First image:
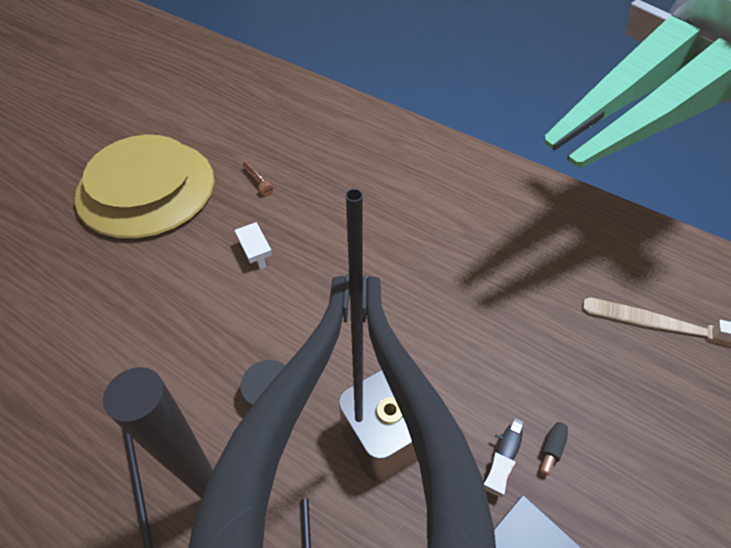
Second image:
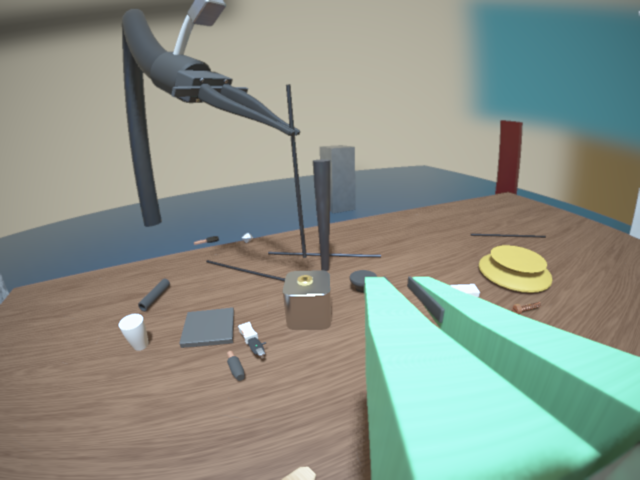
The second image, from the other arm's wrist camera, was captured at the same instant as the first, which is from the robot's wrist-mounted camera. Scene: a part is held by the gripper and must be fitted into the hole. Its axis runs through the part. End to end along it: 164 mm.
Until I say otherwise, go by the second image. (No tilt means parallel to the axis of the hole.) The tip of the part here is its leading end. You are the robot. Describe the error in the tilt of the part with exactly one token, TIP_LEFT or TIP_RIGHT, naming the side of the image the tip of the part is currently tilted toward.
TIP_RIGHT
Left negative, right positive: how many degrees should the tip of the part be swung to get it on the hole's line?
-2°
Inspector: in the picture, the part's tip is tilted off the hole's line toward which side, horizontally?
Right
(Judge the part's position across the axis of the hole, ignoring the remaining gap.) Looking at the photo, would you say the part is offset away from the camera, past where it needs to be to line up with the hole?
Yes
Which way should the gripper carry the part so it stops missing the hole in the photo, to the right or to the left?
It should carry it to the left.
